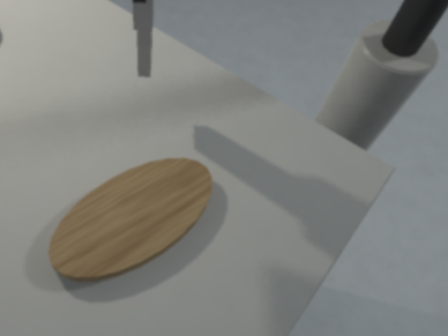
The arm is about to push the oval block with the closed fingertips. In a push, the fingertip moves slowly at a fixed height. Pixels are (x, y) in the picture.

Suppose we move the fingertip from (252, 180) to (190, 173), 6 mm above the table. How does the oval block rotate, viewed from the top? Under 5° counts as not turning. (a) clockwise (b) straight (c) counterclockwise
c
